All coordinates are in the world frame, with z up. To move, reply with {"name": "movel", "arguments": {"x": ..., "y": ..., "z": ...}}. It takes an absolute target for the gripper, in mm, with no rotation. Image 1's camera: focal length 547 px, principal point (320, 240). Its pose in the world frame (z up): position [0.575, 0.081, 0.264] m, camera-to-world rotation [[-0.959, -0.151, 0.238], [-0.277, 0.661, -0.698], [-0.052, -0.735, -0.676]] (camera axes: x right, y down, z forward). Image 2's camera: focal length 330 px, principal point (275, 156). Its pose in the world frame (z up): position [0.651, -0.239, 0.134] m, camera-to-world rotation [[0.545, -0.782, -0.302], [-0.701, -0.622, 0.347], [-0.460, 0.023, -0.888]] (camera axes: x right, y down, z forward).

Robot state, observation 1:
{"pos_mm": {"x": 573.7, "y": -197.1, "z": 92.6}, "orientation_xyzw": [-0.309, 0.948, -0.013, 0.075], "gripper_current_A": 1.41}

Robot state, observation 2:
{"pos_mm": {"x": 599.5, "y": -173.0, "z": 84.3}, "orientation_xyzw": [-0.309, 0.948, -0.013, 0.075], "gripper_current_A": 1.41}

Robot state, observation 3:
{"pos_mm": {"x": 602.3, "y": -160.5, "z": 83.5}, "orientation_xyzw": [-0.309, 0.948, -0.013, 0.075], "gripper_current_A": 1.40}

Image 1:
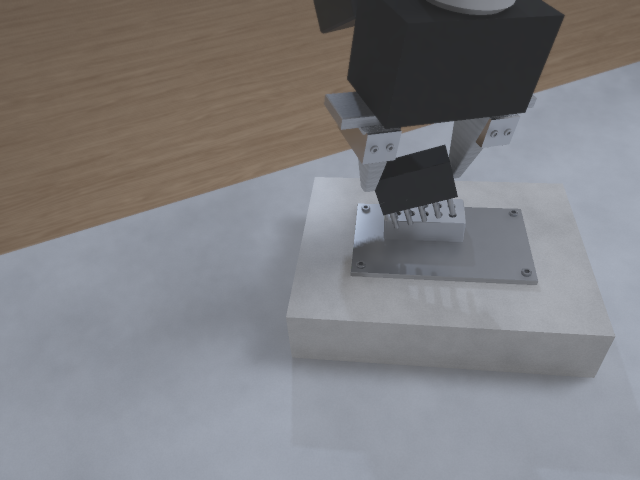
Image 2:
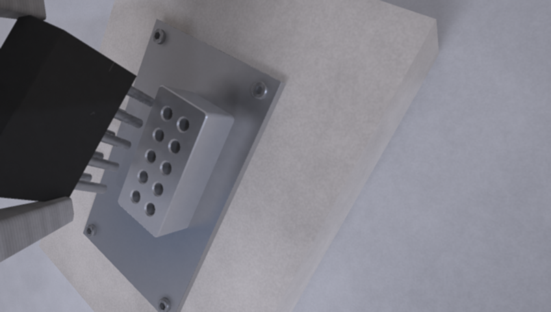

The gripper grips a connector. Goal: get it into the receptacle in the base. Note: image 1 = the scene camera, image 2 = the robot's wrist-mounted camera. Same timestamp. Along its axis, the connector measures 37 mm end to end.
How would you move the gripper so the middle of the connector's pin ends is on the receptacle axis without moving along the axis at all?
{"name": "movel", "arguments": {"x": 603.3, "y": -173.6, "z": 83.5}}

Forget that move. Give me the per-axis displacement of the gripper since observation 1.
{"x": 28.6, "y": 36.6, "z": -9.1}

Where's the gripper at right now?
{"x": 602.3, "y": -160.5, "z": 83.5}

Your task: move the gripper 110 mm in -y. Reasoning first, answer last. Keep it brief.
Now at {"x": 602.3, "y": -160.5, "z": 83.5}
Move by {"x": 0.0, "y": -110.0, "z": 0.0}
x: 602.3 + 0.0 = 602.3
y: -160.5 - 110.0 = -270.5
z: 83.5 + 0.0 = 83.5
So: {"name": "movel", "arguments": {"x": 602.3, "y": -270.5, "z": 83.5}}
